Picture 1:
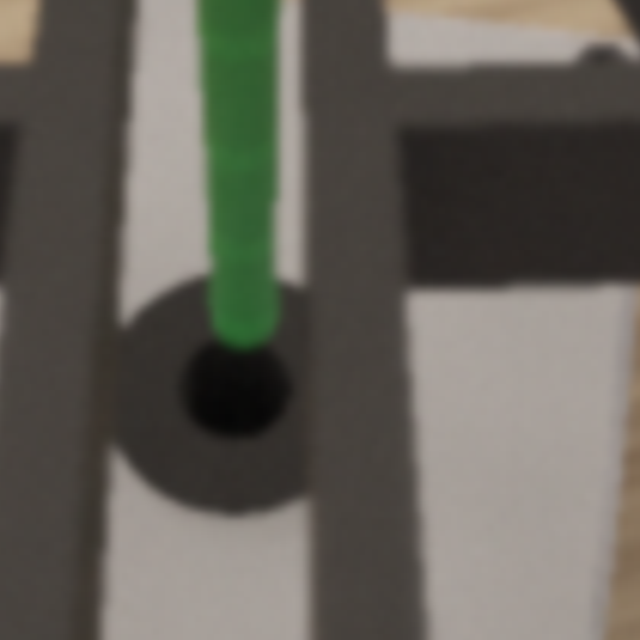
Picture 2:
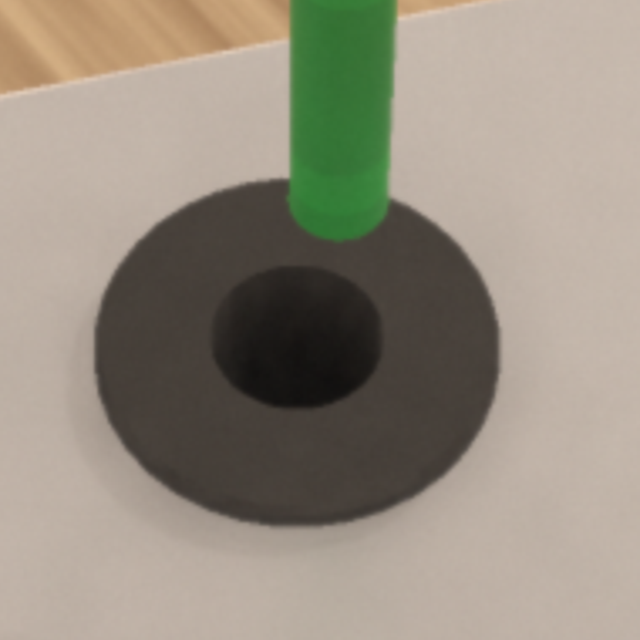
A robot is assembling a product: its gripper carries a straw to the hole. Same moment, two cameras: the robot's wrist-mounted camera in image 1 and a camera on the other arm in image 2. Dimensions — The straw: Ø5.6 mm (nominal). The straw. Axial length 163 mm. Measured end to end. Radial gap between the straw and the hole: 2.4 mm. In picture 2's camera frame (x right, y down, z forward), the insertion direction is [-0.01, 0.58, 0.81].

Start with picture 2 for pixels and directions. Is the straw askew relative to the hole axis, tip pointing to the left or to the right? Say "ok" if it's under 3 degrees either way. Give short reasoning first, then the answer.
Tip at (338, 199)
10 mm back along its center line: (341, 88)
If it were straight, that would be at (341, 88)
The difference has a component of 0.0 px to the left
At about 18.63 px/mm, that's 0.0 / 18.63 = 0.0 mm
Its rear end leans asin(0.0 / 10) = 0° that way
So: ok
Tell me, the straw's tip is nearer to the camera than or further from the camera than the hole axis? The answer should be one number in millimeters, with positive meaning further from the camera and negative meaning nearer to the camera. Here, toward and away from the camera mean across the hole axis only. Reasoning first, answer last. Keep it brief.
Picture 2: tip at (338, 199), hole at (297, 336)
Picture 1: tip at (244, 316), hole at (234, 388)
Let g be the gap along the axis, d the offset away from picture 2's camera, and s the offset to the right in picture 2
s ≈ 2.3 mm
In picture 2 it looks 7.7 mm out along the axis: 0.56 g + 0.83 d - 0.01 s = 7.7
In picture 1 it looks 1.1 mm across the axis (right is positive): -0.89 d + 0.45 s = 1.1
Solving: g = 13.9 mm, d = -0.1 mm
So: -0.1
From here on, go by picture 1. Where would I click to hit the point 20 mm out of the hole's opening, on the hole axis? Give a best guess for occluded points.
(232, 314)
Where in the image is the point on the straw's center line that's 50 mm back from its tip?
(239, 59)
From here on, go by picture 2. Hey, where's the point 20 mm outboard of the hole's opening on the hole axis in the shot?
(298, 132)
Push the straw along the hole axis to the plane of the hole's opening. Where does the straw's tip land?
(335, 337)
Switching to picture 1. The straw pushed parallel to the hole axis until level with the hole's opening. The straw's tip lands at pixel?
(245, 367)
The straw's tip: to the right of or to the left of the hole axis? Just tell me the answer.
right
